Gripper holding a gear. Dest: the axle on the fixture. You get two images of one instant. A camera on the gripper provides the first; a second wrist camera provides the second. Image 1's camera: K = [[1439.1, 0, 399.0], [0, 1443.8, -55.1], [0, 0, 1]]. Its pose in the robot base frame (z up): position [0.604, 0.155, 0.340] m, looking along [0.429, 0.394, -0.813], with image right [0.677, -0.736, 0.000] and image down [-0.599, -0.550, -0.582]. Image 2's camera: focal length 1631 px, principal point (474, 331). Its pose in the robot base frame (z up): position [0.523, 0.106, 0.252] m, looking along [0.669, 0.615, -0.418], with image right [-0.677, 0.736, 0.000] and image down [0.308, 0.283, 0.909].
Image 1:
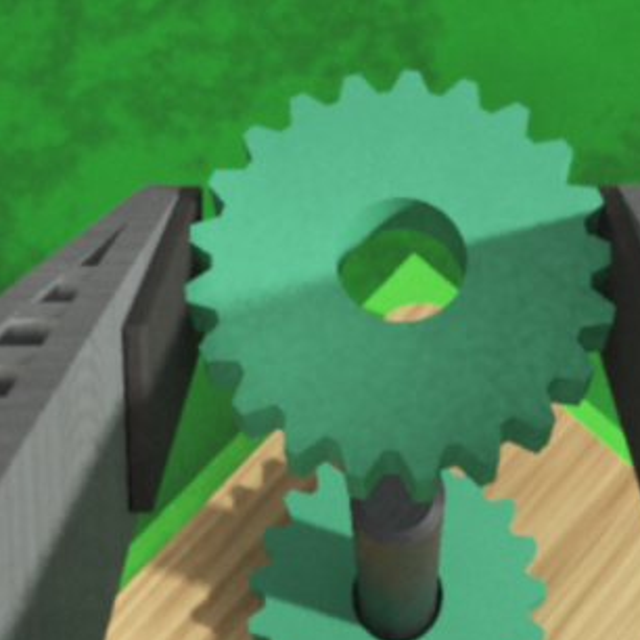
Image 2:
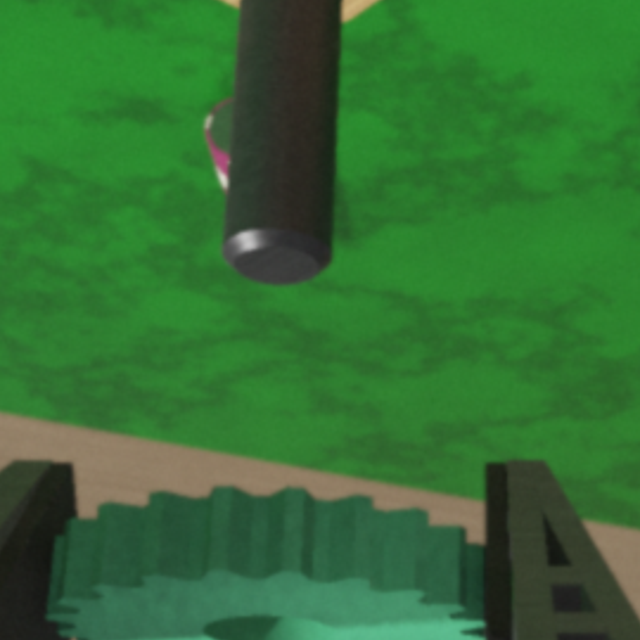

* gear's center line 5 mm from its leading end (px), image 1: (401, 267)
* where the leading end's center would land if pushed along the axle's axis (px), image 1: (400, 373)
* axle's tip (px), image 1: (397, 492)
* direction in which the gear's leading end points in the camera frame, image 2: [0.00, -0.91, 0.42]
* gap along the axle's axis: 24.1 mm
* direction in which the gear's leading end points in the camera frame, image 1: [0.00, 0.58, 0.82]
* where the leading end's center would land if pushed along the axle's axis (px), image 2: (286, 324)
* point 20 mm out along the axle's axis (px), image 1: (396, 433)
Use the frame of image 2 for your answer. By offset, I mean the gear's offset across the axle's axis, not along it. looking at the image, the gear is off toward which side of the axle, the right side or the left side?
the right side
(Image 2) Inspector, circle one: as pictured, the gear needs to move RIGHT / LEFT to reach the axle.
Left
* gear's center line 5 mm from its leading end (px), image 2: (271, 608)
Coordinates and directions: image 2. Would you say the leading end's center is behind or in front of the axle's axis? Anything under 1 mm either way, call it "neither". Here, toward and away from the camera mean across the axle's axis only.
behind
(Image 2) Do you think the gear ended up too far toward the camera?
No
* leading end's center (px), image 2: (274, 556)
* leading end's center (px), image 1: (401, 288)
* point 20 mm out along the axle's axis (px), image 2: (265, 469)
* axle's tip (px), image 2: (276, 266)
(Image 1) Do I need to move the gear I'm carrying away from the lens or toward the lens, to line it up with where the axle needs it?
I need to move it toward the lens.
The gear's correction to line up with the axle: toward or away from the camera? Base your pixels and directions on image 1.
Toward
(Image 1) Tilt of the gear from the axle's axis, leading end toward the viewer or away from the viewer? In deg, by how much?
0.2 deg away
